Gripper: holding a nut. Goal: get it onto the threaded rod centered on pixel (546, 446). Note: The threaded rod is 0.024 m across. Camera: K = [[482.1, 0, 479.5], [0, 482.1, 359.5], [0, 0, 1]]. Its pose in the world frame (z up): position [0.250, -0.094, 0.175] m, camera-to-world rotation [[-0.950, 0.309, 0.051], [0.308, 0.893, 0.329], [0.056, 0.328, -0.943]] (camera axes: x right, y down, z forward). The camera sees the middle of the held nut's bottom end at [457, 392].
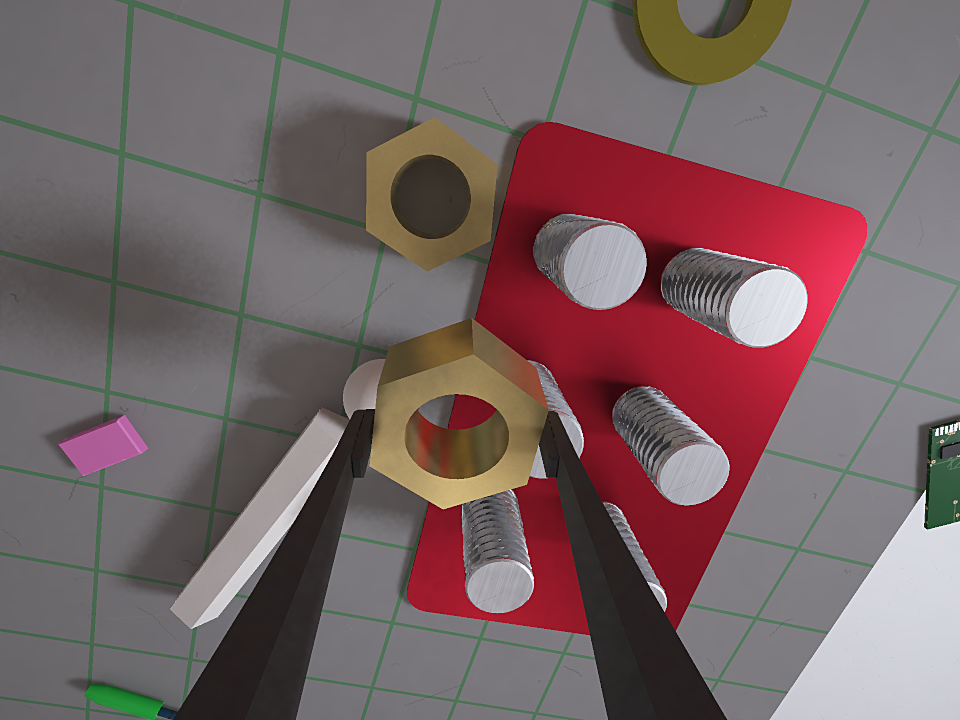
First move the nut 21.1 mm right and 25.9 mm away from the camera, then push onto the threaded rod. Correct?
Not yet. Swing the nut's rear end 3° right and 8° towards the camera, pivoting on its leading end. Then make that move, and slide it straight on.
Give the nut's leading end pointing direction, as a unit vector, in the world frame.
[-0.06, -0.13, -0.99]
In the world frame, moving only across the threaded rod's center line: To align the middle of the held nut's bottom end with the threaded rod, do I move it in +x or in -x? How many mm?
18.6 mm -x
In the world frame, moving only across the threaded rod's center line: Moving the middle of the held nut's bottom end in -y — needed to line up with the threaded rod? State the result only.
No
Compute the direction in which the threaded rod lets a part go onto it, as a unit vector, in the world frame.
[0.00, 0.00, -1.00]
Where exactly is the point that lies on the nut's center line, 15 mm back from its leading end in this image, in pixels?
[457, 425]
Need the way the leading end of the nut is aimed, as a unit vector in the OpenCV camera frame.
[-0.04, -0.46, 0.89]
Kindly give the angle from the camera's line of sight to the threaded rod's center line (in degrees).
31
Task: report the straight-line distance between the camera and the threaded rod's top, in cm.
14.8 cm
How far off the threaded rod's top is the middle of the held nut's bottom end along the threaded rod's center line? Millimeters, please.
6.3 mm
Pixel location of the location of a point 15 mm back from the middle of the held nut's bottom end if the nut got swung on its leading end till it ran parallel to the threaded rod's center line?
[458, 417]
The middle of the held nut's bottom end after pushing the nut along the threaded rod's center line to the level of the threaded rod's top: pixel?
[457, 384]
